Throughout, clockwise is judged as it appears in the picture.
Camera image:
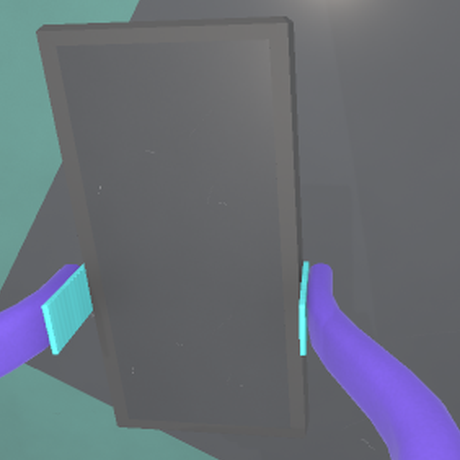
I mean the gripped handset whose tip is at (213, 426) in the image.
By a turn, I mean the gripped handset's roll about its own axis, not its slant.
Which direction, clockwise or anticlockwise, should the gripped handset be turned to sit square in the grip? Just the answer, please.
anticlockwise
